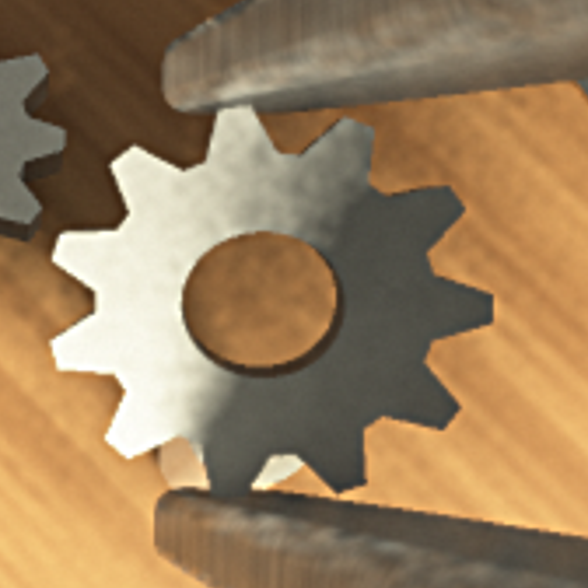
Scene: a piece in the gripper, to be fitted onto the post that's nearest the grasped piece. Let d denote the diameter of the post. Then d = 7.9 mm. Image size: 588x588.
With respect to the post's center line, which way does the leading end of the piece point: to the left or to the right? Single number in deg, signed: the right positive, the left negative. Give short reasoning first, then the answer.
Leading end at (258, 297)
10 mm back along its center line: (261, 304)
If it were straight, that would be at (274, 275)
The difference has a component of 14.4 px to the left
At about 19.59 px/mm, that's 14.4 / 19.59 = 0.7 mm
Its rear end leans asin(0.7 / 10) = 4° that way, so its leading end points to the right
Answer: 4
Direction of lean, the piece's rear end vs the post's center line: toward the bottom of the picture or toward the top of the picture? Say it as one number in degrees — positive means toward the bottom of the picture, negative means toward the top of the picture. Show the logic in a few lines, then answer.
Leading end at (258, 297)
10 mm back along its center line: (261, 304)
If it were straight, that would be at (274, 275)
The difference has a component of 28.4 px toward the bottom of the picture
At about 17.44 px/mm, that's 28.4 / 17.44 = 1.6 mm
Its rear end leans asin(1.6 / 10) = 9° that way, so its leading end points toward the top of the picture
Answer: 9
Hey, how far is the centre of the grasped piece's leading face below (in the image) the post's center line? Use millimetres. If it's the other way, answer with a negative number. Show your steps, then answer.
Leading end at (258, 297), post at (253, 424)
Gap along the axis ≈ 13.7 mm
Pushed straight on, it lands at (238, 323)
Its miss has a component of 101.4 px toward the top of the picture
Scale that way ≈ 15.14 px/mm
Offset = 101.4 / 15.14 = 6.7 mm
Answer: -6.7
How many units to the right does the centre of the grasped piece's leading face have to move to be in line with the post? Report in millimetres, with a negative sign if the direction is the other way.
0.4
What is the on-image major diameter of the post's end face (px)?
91
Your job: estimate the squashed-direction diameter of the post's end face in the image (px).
81
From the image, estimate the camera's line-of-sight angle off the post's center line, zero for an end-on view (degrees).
6
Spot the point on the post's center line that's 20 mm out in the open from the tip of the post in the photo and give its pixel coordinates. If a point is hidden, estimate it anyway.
(284, 398)
